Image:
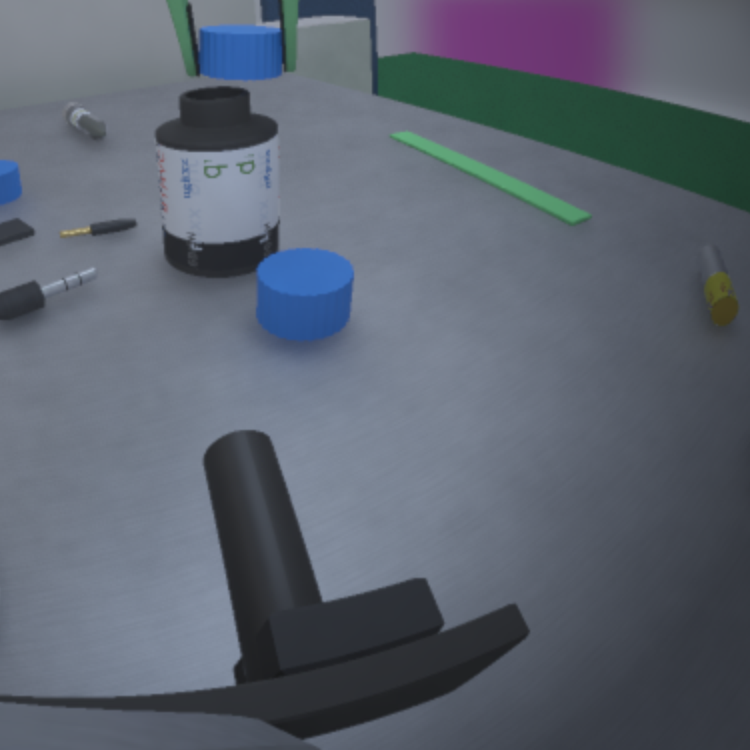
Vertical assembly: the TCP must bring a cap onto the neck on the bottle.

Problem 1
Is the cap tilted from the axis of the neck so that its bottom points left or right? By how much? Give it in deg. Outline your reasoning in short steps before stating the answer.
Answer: Bottom at [240, 72]
20 mm back along its center line: [241, 30]
If it were straight, that would be at [237, 30]
The difference has a component of 3.4 px right
At about 2.1 px/mm, that's 3.4 / 2.1 = 1.6 mm
Its top leans asin(1.6 / 20) = 5° that way, so its bottom points left
Final answer: left, 5°
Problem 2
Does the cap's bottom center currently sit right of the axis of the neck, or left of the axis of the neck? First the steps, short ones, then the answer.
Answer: Bottom at [240, 72], neck at [214, 93]
Gap along the axis ≈ 8.0 mm
Pushed straight on, it lands at [241, 89]
Its miss has a component of 28.0 px right
Scale that way ≈ 2.09 px/mm
Offset = 28.0 / 2.09 = 13.4 mm
Final answer: right
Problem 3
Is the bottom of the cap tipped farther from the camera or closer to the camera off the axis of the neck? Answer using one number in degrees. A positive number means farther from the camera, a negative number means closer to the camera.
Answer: +1
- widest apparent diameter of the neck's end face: 68 px
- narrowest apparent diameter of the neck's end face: 14 px
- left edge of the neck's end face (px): [179, 95]
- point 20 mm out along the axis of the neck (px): [210, 51]
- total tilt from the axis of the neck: 5°
